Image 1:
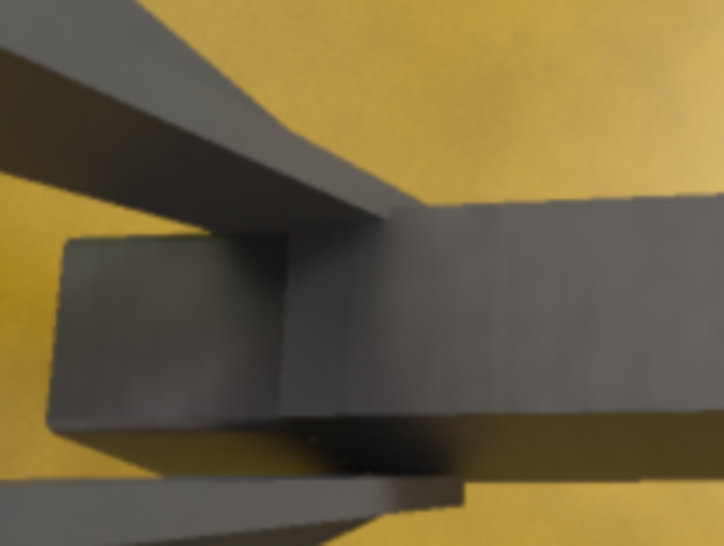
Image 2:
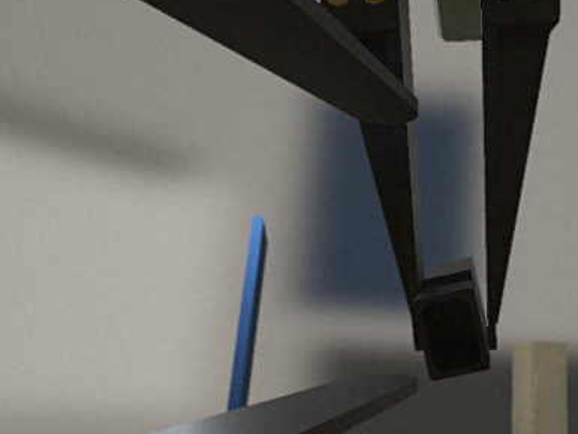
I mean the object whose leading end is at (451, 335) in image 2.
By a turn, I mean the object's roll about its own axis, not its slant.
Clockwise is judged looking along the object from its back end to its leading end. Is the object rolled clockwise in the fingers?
yes
